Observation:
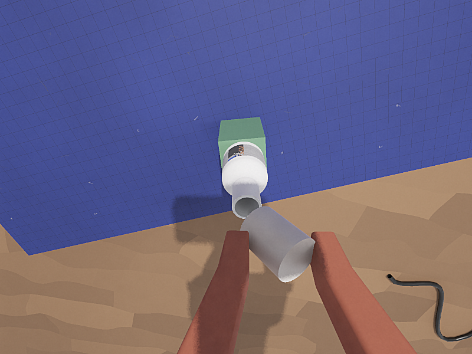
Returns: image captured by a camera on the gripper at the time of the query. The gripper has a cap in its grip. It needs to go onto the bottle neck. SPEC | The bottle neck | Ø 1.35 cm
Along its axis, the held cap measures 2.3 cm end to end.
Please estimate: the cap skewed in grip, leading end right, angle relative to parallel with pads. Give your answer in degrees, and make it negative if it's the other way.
-36

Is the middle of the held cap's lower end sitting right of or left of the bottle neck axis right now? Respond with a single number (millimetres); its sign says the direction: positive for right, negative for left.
3.8

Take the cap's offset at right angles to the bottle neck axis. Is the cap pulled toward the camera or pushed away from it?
pushed

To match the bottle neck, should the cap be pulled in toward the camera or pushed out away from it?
Pulled in

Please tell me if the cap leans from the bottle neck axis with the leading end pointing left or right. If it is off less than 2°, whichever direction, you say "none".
Left

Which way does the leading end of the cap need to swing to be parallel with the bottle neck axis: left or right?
Right
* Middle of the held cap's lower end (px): [257, 225]
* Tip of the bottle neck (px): [246, 207]
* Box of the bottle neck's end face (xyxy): [231, 195, 261, 219]
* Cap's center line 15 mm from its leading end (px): [281, 246]
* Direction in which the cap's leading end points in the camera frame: [-0.56, -0.40, 0.72]
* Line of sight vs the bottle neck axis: 36°
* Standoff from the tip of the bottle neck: 11.2 mm
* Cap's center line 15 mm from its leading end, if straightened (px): [260, 251]
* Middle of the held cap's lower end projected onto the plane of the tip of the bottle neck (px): [255, 209]
